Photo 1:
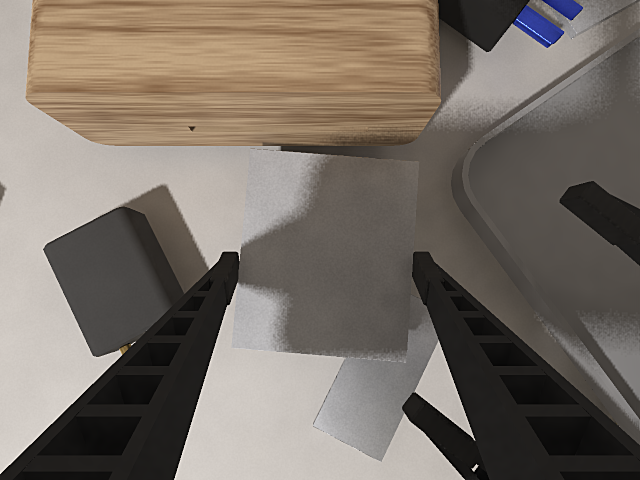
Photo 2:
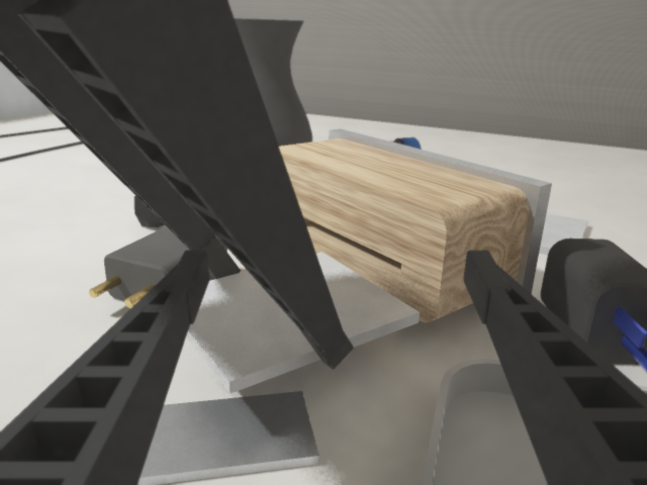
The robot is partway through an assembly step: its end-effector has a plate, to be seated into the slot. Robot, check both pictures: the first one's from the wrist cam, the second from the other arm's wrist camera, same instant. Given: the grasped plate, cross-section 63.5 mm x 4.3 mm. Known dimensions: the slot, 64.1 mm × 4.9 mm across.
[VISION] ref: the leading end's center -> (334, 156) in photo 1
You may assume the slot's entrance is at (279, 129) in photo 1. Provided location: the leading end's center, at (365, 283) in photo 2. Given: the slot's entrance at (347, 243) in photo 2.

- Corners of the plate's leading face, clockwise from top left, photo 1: (250, 148), (419, 161), (416, 164), (252, 151)
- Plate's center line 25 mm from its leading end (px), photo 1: (329, 221)
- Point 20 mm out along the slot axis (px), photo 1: (278, 183)
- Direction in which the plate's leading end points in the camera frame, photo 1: [0.08, -0.99, 0.07]
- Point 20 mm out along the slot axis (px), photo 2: (310, 253)
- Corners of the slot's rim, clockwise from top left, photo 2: (303, 217), (401, 263), (400, 274), (303, 227)
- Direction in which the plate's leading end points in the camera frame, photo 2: [0.83, -0.21, 0.51]
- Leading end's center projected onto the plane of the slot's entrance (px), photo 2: (378, 278)
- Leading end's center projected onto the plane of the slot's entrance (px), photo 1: (334, 138)
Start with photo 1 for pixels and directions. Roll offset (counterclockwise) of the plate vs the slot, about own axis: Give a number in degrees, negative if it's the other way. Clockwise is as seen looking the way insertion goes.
0
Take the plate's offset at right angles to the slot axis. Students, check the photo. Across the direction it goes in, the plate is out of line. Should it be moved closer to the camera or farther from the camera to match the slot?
Closer
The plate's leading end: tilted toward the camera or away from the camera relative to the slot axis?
Toward
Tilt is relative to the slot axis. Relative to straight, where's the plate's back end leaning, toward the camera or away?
It's leaning away from the camera.
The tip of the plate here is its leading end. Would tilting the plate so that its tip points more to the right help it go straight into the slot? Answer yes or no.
no
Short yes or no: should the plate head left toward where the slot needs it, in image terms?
Yes
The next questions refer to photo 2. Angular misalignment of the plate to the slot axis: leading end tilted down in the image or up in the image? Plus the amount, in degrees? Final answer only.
Down, 1 deg
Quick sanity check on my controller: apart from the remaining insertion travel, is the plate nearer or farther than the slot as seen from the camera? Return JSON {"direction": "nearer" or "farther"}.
{"direction": "nearer"}
